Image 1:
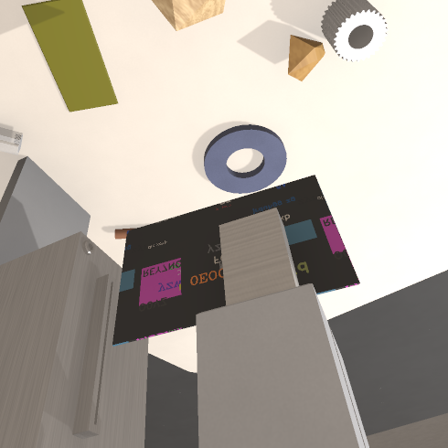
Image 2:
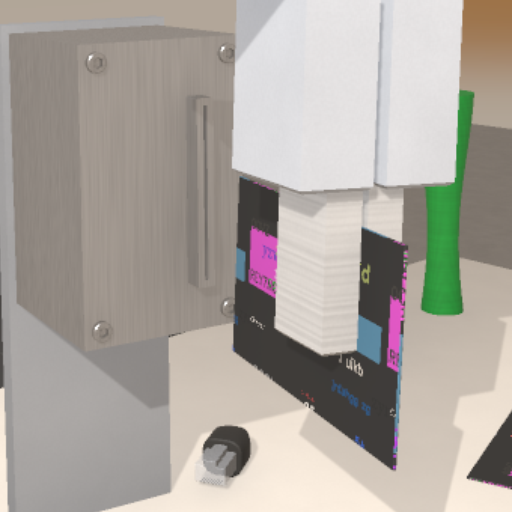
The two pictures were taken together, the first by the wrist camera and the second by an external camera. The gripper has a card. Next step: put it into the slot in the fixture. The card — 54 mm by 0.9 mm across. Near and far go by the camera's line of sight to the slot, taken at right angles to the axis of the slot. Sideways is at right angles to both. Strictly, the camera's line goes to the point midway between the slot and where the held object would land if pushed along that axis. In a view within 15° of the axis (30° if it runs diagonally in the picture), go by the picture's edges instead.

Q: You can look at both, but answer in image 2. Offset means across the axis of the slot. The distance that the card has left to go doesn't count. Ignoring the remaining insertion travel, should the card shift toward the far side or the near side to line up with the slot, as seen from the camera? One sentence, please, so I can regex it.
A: It should shift toward the near side.

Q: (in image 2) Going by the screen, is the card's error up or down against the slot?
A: The error is down on the screen.

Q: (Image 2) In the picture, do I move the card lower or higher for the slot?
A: Move it higher in the picture.

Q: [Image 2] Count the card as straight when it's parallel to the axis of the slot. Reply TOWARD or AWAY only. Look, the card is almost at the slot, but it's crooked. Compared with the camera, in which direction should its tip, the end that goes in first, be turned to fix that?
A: TOWARD

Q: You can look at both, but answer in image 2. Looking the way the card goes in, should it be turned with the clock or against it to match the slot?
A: Against it

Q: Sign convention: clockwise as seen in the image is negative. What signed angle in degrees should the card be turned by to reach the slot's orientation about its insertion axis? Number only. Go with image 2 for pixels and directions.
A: 3

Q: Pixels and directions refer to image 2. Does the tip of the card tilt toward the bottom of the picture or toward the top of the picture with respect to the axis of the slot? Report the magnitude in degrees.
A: 3° up

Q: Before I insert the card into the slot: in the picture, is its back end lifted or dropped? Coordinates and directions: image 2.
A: Dropped
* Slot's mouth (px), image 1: (104, 343)
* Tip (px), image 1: (120, 281)
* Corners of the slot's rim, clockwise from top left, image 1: (111, 282), (112, 284), (96, 421), (94, 420)
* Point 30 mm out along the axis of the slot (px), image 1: (175, 320)
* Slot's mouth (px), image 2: (205, 193)
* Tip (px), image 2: (237, 264)
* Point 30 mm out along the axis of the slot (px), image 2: (261, 213)
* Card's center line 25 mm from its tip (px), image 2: (276, 286)
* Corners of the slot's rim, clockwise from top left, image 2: (203, 109), (206, 108), (208, 276), (205, 276)
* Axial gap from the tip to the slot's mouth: 8.6 mm
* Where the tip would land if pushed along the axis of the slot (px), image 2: (221, 257)
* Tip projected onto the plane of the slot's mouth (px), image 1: (102, 288)

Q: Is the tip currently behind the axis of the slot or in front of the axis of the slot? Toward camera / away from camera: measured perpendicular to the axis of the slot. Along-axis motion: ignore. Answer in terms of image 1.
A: Behind

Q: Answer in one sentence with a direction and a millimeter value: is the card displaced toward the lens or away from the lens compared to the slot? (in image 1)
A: It is displaced 8.1 mm away from the lens.

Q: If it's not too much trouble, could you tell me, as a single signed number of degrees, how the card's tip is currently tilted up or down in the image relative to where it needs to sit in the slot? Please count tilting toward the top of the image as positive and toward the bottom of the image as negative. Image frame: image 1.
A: +4°

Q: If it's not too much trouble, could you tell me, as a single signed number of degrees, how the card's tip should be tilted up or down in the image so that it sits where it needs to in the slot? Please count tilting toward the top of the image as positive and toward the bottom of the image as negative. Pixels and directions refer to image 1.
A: -4°
